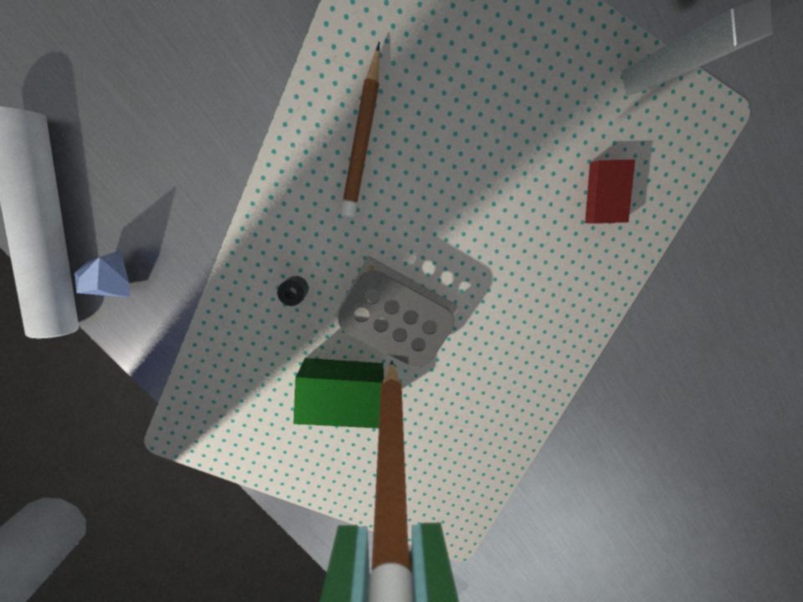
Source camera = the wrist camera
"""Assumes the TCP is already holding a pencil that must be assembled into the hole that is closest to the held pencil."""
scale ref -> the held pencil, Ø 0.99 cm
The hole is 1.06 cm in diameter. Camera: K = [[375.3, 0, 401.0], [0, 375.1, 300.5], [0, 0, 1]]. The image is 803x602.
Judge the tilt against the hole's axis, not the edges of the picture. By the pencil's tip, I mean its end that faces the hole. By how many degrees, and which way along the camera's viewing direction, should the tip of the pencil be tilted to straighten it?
3° away from the camera
